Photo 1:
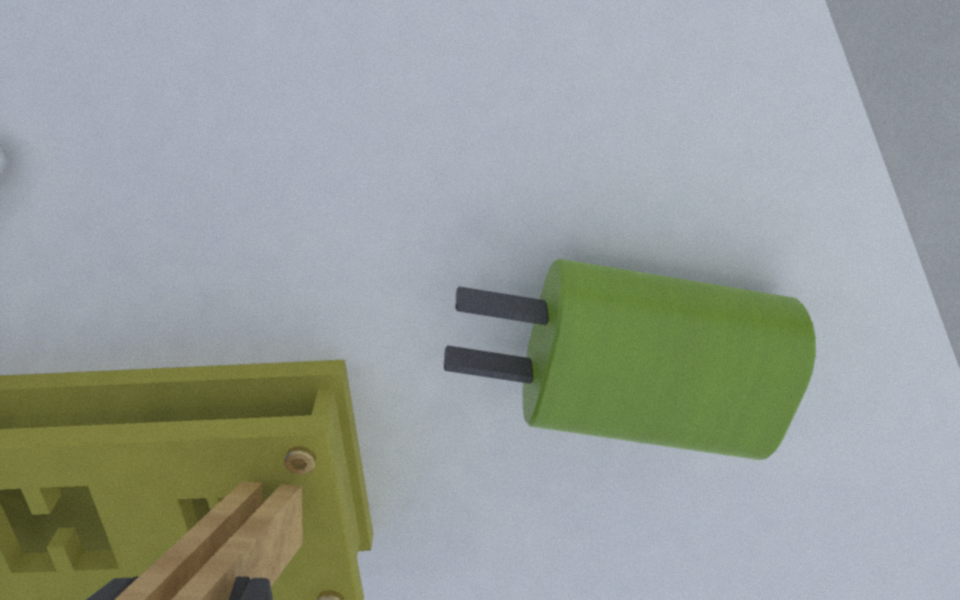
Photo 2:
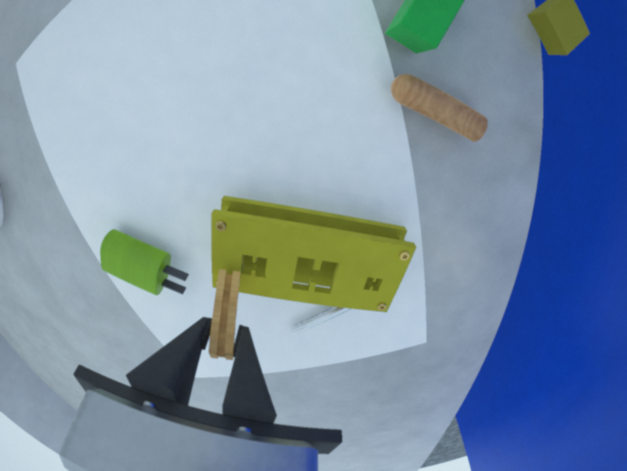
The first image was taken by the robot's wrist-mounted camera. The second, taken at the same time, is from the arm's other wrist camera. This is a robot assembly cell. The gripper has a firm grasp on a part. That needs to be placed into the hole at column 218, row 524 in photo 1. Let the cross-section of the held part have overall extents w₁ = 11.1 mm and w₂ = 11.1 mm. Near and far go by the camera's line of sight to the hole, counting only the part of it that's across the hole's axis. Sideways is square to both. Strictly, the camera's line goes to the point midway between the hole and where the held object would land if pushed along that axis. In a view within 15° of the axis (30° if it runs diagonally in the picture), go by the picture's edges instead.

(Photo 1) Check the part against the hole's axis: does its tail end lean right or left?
Left

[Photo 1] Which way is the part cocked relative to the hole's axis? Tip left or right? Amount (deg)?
14° right

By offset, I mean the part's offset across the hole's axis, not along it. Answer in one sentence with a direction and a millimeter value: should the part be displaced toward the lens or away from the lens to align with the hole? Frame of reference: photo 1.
It should be displaced 10 mm away from the lens.

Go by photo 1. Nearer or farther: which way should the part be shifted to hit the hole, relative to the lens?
Farther

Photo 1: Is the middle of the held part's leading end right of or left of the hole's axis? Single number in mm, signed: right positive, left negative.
9

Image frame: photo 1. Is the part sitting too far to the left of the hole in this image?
No

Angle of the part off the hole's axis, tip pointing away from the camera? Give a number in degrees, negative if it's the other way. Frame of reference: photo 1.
16

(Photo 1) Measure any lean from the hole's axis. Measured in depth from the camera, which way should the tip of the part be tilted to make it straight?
Toward the camera
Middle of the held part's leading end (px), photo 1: [273, 512]
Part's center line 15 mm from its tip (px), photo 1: [238, 550]
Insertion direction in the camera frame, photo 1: [0.00, -0.50, 0.87]
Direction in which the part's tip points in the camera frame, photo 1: [0.13, -0.17, 0.98]
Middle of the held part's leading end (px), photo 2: [229, 275]
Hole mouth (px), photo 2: [253, 266]
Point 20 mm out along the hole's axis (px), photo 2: [246, 291]
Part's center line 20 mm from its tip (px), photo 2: [225, 310]
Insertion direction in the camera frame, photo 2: [0.00, -0.50, 0.87]
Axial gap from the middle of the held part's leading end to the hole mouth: 4 mm
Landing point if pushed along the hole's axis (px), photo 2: [231, 271]
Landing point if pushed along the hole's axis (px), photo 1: [277, 498]

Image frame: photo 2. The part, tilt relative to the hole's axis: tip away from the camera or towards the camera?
Towards

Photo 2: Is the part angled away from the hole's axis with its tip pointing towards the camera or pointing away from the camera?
Towards

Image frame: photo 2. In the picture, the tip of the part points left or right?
left

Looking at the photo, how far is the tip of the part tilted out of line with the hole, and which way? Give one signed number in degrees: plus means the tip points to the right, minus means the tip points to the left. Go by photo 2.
-11°
